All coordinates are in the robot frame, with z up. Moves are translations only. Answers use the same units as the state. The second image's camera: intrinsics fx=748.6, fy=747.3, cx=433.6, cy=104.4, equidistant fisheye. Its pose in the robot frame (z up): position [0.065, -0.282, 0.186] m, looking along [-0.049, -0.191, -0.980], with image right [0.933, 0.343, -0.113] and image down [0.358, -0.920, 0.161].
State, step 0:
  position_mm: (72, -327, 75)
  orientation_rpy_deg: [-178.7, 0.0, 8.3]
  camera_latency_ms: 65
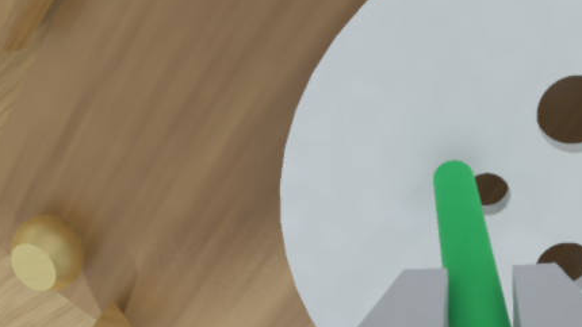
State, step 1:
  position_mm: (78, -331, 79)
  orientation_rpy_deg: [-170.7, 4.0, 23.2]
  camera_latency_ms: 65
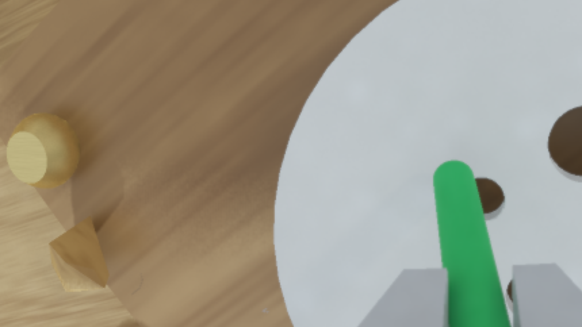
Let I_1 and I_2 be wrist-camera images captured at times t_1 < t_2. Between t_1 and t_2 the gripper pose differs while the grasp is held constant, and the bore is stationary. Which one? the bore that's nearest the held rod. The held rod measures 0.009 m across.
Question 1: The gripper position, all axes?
(78, -331, 79)

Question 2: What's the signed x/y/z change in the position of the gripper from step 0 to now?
(6, -4, 4)
